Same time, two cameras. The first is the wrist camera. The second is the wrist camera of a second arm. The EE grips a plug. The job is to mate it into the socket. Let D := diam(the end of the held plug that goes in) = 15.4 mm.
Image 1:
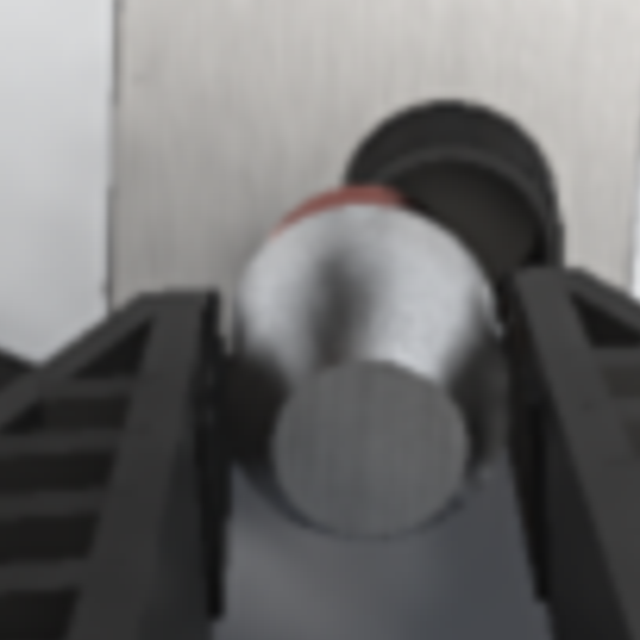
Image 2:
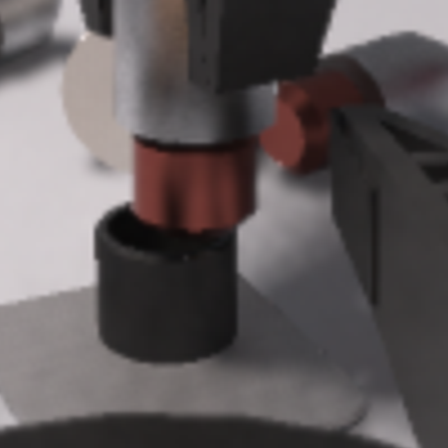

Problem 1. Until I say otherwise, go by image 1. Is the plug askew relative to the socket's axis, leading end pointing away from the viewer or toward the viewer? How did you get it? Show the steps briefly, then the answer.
Leading end at (359, 270)
30 mm back along its center line: (367, 411)
If it were straight, that would be at (348, 396)
The difference has a component of 14.3 px away from the viewer
At about 13.92 px/mm, that's 14.3 / 13.92 = 1.0 mm
Its tail end leans asin(1.0 / 30) = 2° that way, so its leading end points toward the viewer
So: Toward
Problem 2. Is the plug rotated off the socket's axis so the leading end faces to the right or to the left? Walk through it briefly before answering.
Leading end at (359, 270)
30 mm back along its center line: (367, 411)
If it were straight, that would be at (348, 396)
The difference has a component of 19.5 px to the right
At about 14.89 px/mm, that's 19.5 / 14.89 = 1.3 mm
Its tail end leans asin(1.3 / 30) = 2° that way, so its leading end points to the left
So: Left
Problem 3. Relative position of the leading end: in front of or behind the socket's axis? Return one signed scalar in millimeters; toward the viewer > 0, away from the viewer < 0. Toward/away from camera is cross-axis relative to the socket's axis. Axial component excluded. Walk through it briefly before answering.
Image 1: leading end at (359, 270), socket at (449, 254)
Image 2: leading end at (194, 222), socket at (166, 226)
Let g be the gap along the axis, d the offset away from image 1's camera, and s the offset to the right in image 1
s ≈ -7.0 mm
In image 1 it looks 1.1 mm out along the axis: 0.28 g + 0.96 d + 0.06 s = 1.1
In image 2 it looks 0.4 mm out along the axis: 0.9 g + 0.19 d + 0.4 s = 0.4
Solving: g = 3.4 mm, d = 0.6 mm
So: -0.6
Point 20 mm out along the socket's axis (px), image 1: (451, 331)
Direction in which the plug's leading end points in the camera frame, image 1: [-0.01, -0.33, 0.94]
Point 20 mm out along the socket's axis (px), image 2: (163, 80)
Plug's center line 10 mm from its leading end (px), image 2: (195, 146)
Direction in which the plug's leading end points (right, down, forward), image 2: [0.02, 0.94, 0.34]
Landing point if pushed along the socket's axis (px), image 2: (194, 247)
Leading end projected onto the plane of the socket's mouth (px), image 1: (360, 258)
